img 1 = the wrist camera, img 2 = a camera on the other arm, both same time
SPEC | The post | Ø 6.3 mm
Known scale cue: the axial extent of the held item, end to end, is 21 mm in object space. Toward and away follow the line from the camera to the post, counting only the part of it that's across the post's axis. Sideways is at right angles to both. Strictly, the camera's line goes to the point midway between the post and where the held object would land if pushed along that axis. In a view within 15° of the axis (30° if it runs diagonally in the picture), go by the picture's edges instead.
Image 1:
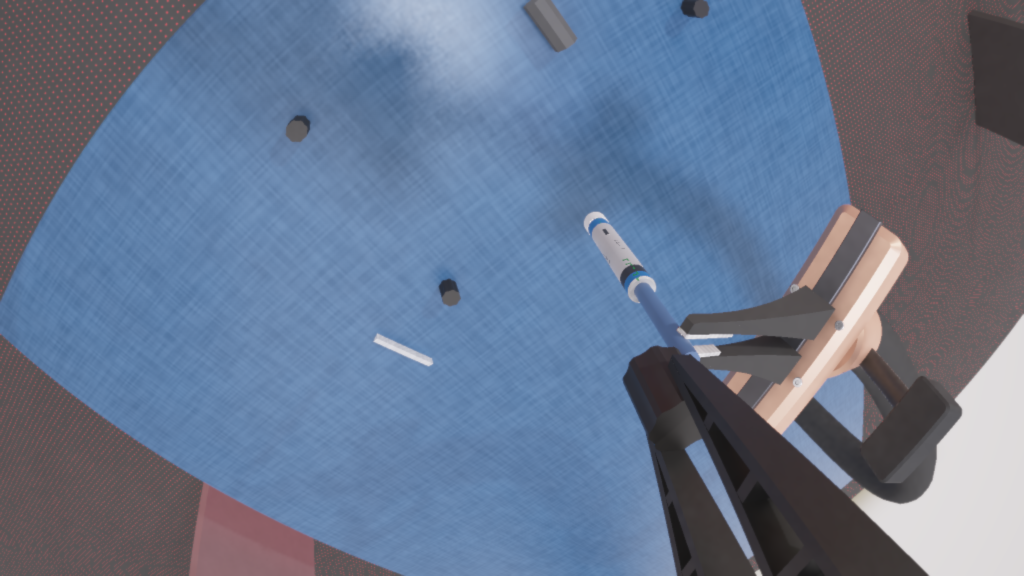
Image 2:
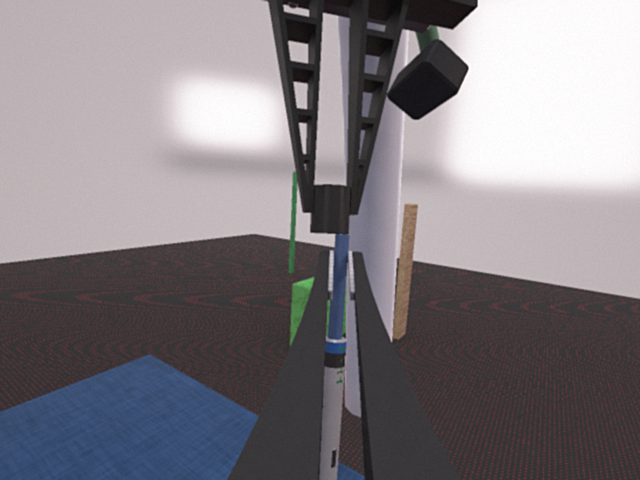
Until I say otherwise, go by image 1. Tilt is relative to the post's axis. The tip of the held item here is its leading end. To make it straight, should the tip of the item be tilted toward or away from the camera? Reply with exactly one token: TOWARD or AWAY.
AWAY

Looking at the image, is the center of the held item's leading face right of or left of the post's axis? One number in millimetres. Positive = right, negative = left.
-10

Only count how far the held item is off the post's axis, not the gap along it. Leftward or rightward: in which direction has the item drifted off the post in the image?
Leftward
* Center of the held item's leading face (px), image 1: [653, 371]
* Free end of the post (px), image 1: [689, 361]
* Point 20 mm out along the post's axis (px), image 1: [718, 406]
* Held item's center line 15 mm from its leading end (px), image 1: [674, 408]
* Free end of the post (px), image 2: [342, 234]
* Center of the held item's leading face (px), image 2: [329, 233]
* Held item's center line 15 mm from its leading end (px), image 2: [330, 201]
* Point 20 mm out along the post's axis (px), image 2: [345, 189]
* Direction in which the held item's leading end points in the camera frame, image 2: [-0.04, 1.00, 0.01]
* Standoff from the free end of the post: 1 mm
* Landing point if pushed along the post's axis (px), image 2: [329, 235]
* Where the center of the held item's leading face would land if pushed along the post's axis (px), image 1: [652, 369]
